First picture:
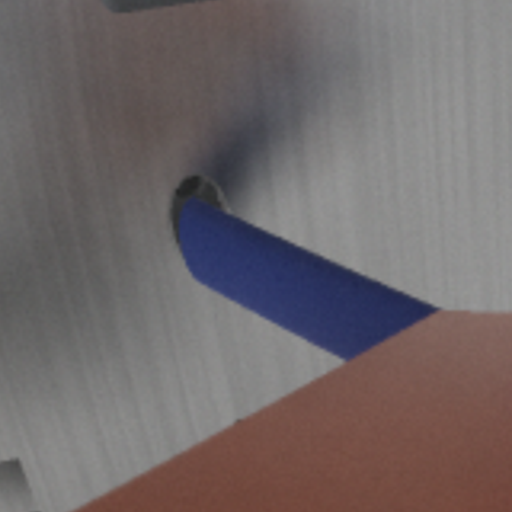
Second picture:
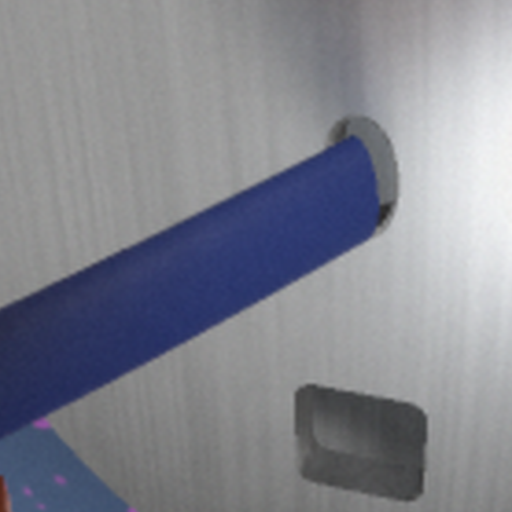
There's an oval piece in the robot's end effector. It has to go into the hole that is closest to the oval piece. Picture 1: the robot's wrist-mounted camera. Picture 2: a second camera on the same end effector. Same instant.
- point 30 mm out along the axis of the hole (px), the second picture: (241, 377)
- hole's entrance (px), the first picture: (200, 227)
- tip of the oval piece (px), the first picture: (199, 241)
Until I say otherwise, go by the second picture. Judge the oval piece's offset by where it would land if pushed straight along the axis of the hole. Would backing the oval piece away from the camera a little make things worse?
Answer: No
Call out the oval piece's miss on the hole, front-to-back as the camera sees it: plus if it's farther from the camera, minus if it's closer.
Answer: -0.6 mm
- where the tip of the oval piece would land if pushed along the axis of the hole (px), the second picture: (366, 176)
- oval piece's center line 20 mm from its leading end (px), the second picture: (184, 282)
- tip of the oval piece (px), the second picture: (359, 189)
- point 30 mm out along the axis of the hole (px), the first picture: (251, 377)
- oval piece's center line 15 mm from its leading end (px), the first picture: (285, 285)
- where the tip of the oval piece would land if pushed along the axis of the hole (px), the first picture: (196, 231)
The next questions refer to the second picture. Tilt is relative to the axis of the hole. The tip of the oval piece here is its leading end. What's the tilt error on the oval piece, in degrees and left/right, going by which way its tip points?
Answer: 25° right
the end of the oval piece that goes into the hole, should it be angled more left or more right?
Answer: left
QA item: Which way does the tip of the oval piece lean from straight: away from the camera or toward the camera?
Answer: The tip leans 14° toward the camera.
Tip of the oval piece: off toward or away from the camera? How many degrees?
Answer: Toward, 14°
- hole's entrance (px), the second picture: (360, 179)
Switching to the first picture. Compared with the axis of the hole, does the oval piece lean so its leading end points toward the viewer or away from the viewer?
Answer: toward
